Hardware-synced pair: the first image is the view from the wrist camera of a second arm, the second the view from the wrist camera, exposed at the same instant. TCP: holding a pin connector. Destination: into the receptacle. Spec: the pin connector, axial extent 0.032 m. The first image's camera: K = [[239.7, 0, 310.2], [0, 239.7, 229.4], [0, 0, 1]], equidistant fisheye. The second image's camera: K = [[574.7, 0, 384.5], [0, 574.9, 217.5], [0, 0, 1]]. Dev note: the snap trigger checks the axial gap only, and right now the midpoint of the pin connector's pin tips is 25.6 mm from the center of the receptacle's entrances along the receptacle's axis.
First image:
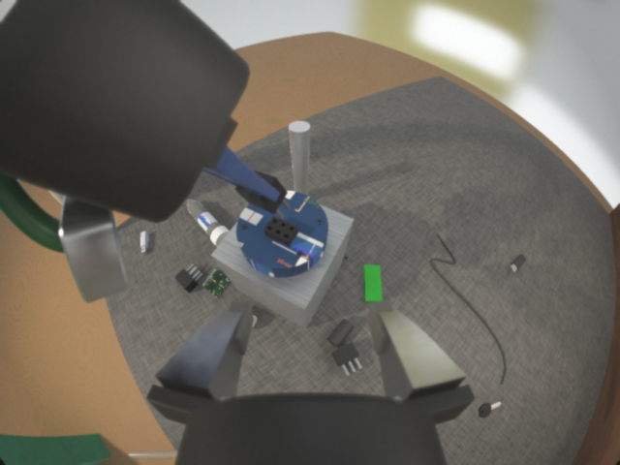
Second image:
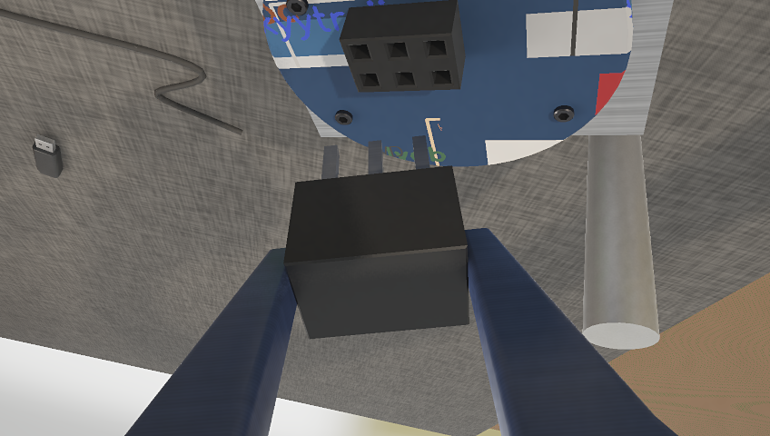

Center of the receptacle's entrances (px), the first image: [280, 227]
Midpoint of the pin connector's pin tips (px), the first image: [277, 208]
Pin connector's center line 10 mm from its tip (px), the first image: [270, 201]
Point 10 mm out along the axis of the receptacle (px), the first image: [279, 220]
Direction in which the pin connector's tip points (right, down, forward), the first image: [0.34, 0.42, 0.84]
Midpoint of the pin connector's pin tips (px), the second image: [378, 164]
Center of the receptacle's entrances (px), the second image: [401, 66]
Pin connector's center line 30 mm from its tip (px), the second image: [381, 284]
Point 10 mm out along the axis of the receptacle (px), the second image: [392, 102]
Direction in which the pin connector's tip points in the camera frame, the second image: [-0.03, -0.66, 0.75]
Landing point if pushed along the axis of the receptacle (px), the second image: [400, 66]
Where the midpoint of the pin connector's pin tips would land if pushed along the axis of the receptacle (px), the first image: [280, 227]
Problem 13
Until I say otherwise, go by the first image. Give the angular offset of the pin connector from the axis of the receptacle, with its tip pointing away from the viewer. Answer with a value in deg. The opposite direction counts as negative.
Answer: 2
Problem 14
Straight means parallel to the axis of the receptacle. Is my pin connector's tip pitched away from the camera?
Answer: Yes.
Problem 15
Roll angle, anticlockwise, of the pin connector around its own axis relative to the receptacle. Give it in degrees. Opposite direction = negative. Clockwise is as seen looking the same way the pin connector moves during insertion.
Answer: -5
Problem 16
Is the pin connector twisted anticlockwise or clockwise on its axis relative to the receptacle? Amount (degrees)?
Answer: Clockwise, 5 degrees
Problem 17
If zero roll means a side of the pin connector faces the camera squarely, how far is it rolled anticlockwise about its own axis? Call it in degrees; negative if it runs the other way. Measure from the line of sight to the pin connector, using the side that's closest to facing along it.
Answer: 19
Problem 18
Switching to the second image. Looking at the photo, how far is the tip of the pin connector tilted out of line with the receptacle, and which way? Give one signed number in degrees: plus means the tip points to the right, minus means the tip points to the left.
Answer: -9°
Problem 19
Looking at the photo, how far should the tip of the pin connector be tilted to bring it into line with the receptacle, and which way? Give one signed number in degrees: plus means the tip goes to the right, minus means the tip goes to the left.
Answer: 9°
